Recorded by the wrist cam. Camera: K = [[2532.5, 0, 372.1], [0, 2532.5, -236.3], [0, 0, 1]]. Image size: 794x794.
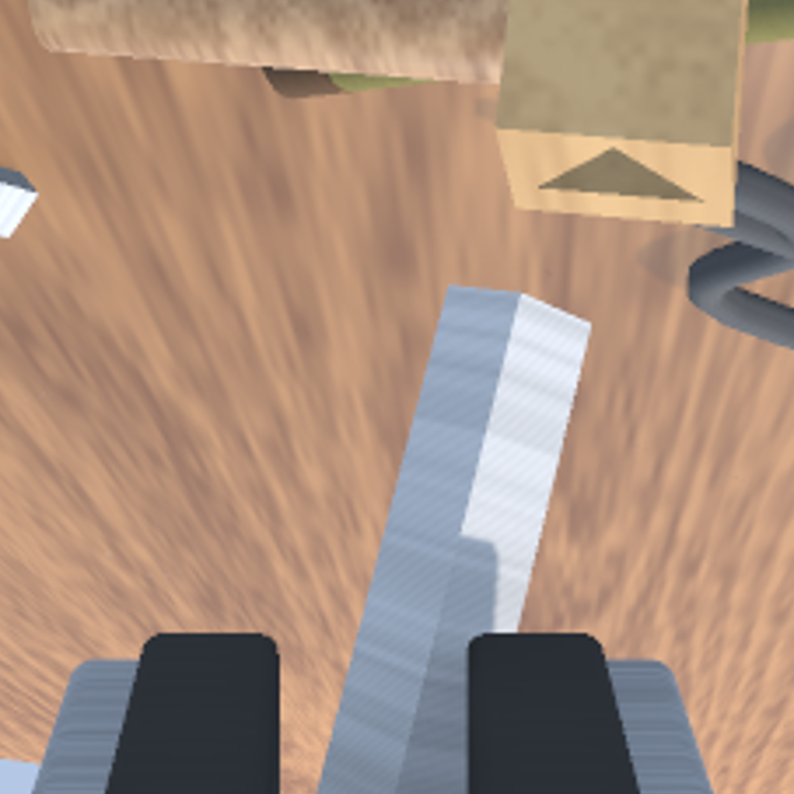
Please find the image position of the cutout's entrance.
[618, 179]
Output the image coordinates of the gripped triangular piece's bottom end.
[520, 300]
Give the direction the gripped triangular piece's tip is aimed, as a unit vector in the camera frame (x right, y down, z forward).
[0.26, -0.93, 0.27]
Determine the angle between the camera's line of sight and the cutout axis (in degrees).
72
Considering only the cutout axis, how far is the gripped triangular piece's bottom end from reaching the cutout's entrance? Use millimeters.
11.4 mm
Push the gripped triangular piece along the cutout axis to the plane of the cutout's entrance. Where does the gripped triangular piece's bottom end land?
[538, 130]
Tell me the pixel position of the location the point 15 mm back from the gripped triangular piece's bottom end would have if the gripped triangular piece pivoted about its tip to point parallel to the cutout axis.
[494, 539]
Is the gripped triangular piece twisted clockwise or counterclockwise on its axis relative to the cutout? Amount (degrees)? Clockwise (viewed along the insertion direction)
7° clockwise
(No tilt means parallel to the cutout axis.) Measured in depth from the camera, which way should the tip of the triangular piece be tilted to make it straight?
Away from the camera
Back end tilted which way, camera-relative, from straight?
Away from the camera.
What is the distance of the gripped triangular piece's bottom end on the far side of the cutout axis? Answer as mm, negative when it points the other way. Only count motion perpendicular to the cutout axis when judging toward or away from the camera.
-8.5
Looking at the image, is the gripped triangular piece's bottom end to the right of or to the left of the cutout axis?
left
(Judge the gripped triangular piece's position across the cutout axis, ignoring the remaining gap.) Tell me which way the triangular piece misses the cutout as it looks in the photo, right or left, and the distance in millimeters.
Left, 5.6 millimeters
